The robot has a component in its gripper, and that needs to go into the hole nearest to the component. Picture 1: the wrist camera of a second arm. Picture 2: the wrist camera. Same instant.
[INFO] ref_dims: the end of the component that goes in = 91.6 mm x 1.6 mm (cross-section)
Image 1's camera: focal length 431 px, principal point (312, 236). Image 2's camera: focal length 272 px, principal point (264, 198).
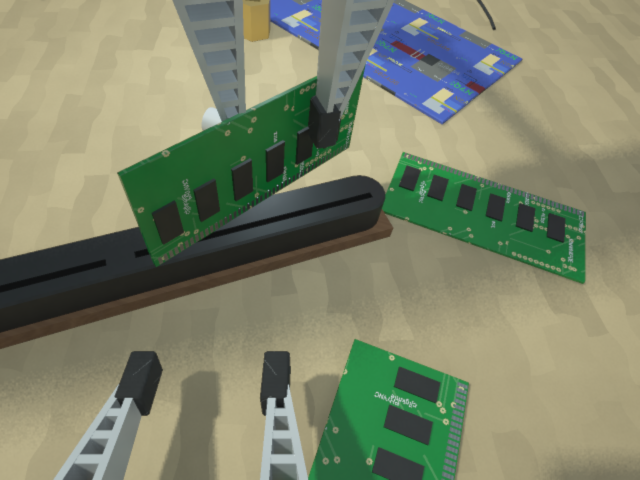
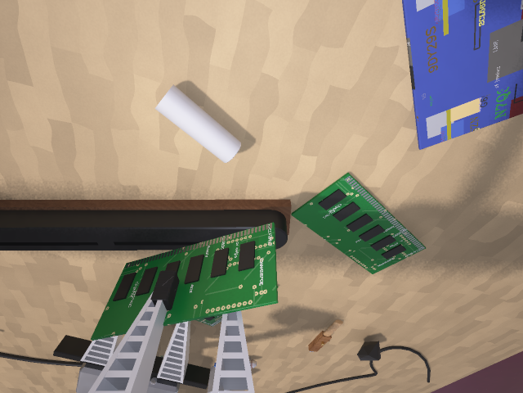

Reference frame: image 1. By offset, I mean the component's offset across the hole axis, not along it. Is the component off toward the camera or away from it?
away
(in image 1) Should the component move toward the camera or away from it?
toward
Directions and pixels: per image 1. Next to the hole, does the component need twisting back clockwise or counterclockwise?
clockwise
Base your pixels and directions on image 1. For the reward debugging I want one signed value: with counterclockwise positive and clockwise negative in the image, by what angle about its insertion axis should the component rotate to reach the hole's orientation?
-22°
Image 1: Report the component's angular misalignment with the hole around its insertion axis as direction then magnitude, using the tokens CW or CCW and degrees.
CCW 22
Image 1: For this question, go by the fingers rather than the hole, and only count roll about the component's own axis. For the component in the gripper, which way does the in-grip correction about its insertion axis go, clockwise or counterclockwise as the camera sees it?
clockwise
